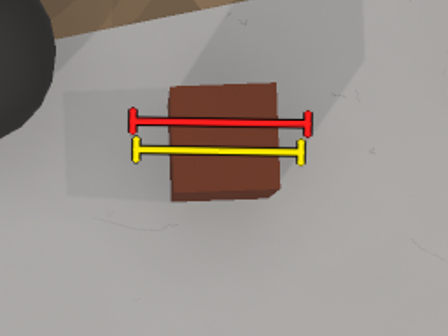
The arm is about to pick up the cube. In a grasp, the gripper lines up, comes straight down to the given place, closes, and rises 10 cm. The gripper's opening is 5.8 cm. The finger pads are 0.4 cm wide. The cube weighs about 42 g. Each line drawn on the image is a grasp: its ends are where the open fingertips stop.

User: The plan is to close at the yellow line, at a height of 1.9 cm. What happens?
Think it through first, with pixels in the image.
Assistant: Open fingertips: [136, 149] and [301, 152]
Way in: clear.
The fingers overlap it by 1.7 cm from their tips.
Width at the pads: 3.5 cm
Once gripped, the pads press on it head-on.
Weight: about 42 g
Center of mass: [221, 145], 0.2 cm horizontally from the middle of where it's gripped
The pads can hold that.
Answer: It's held firmly, and lifts cleanly.
